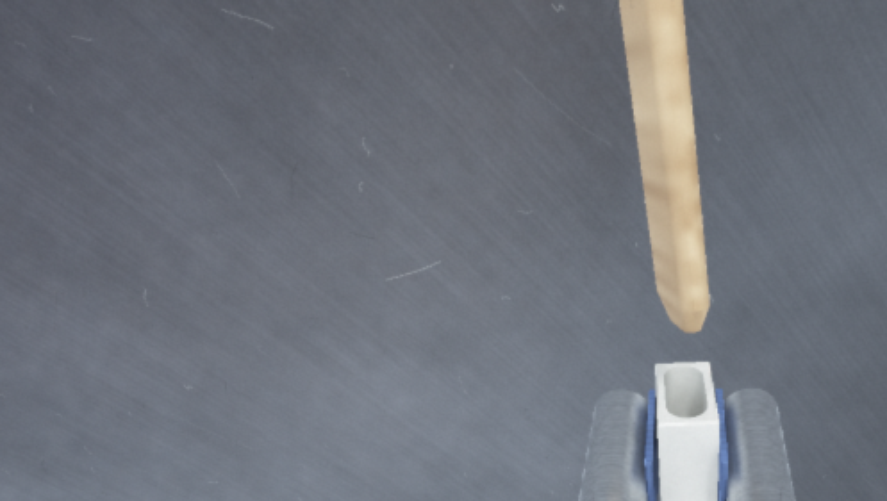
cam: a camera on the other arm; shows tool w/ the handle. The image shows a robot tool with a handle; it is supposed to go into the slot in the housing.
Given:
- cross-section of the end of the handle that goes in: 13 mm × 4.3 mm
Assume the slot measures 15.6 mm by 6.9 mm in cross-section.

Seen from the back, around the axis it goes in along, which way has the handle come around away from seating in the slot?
Counterclockwise
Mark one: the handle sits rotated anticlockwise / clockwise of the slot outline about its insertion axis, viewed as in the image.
anticlockwise
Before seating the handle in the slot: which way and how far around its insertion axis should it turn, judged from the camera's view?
clockwise 19°
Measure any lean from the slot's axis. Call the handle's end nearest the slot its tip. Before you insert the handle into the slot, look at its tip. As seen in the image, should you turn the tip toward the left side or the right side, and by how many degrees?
The left side, 5 degrees
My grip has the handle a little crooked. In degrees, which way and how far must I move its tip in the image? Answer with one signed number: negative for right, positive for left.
5°
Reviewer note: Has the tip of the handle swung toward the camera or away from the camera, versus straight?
The tip has swung 7° toward the camera.
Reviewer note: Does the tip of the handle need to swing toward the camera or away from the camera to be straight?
The tip needs to swing 7° away from the camera.
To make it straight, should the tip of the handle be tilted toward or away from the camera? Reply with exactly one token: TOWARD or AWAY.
AWAY
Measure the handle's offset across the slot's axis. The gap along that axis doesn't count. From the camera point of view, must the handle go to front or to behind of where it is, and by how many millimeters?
To behind, 6.6 mm
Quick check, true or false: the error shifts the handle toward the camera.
True
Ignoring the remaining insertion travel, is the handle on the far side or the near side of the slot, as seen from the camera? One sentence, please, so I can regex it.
It is on the near side.
